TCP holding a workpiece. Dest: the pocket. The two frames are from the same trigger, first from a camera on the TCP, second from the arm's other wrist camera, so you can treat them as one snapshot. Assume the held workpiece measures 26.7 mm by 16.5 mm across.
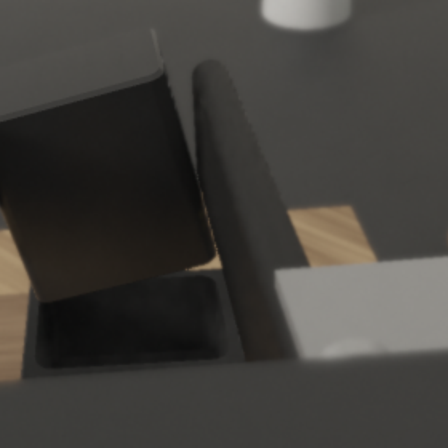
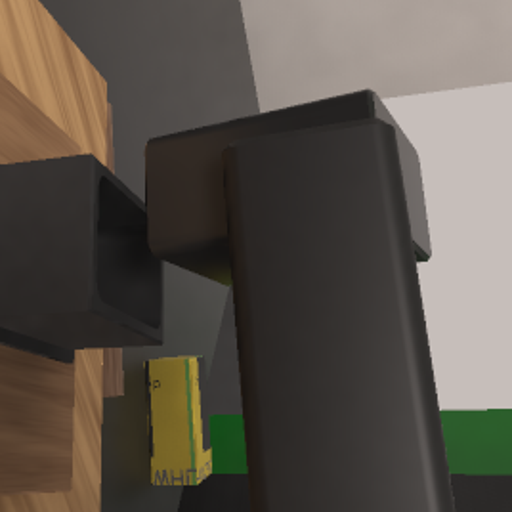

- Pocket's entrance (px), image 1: (129, 319)
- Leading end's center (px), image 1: (123, 249)
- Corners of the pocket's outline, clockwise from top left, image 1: (40, 285), (215, 274), (232, 358), (33, 370)
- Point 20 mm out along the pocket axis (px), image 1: (118, 208)
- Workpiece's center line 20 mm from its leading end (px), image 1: (85, 138)
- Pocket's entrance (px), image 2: (132, 257)
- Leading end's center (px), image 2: (189, 217)
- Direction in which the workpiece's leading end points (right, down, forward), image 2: [-0.87, 0.17, 0.46]
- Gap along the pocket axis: 8.6 mm
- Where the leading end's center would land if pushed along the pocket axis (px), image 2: (132, 223)
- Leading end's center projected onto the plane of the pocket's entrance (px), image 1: (128, 294)

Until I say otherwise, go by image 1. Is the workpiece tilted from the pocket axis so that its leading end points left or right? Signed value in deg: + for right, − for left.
11

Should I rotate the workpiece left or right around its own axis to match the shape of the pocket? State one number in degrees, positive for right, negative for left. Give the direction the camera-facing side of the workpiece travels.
-1

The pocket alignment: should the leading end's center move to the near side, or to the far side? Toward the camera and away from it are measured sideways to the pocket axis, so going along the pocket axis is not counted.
Near side

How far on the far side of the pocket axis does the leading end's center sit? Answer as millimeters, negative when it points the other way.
5.3

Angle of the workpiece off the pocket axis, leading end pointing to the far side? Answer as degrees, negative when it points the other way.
-1

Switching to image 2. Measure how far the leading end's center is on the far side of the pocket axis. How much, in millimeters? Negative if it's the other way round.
1.5

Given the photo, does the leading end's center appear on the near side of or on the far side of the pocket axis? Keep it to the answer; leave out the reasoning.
Far side

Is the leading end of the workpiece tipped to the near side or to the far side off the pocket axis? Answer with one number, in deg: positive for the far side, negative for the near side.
11
